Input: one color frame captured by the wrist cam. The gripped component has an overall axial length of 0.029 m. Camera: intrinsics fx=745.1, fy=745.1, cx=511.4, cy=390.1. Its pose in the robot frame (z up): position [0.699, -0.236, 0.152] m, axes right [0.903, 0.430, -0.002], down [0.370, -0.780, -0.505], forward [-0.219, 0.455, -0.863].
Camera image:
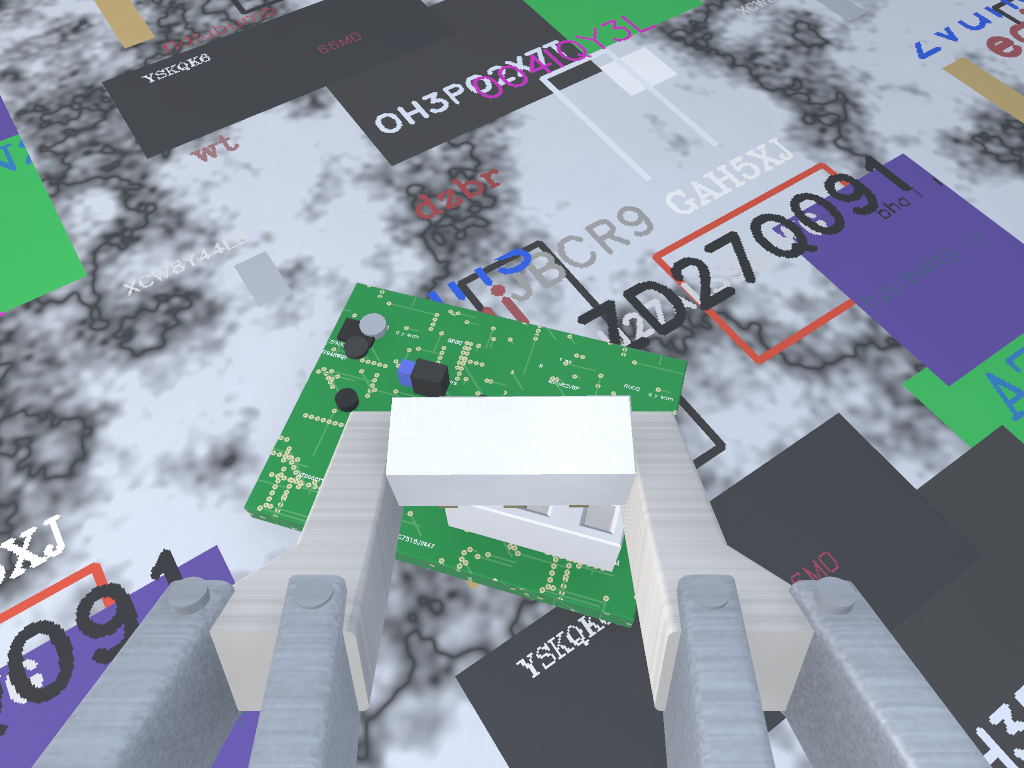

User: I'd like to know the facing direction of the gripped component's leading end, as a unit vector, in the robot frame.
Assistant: [-0.01, 0.04, -1.00]
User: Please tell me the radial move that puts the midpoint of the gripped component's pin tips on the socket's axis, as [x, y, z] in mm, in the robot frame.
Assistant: [3.7, 2.8, 0.0]
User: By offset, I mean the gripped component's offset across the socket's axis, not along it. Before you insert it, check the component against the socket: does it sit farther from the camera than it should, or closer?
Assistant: Closer
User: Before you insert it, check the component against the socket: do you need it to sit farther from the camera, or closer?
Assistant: Farther
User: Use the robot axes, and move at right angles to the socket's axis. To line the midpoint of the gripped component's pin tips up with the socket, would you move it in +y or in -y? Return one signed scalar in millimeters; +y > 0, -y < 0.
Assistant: 2.8
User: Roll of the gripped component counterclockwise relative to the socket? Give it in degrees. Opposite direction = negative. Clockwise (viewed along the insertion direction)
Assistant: 16
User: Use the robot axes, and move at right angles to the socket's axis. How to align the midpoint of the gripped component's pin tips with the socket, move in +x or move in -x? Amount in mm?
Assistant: 3.7 mm +x
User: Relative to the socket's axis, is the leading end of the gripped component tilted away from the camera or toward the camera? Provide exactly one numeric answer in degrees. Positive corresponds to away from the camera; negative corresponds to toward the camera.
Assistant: 2
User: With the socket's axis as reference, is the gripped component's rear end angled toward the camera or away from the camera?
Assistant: toward
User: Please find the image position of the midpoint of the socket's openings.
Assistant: x=537, y=496
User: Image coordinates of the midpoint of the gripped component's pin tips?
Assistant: x=513, y=498
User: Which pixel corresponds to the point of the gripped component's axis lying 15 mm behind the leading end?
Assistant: x=512, y=467
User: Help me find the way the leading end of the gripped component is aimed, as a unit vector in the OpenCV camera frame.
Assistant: [0.01, 0.47, 0.88]
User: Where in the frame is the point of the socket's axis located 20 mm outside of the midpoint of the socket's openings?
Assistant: x=540, y=450
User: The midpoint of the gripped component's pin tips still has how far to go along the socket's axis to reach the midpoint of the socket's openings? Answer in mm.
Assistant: 1.4 mm
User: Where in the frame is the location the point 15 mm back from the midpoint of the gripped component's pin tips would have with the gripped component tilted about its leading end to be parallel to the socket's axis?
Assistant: x=513, y=464
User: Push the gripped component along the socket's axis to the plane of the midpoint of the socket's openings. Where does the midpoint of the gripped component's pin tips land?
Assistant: x=513, y=501
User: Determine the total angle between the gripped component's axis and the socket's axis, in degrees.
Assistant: 2
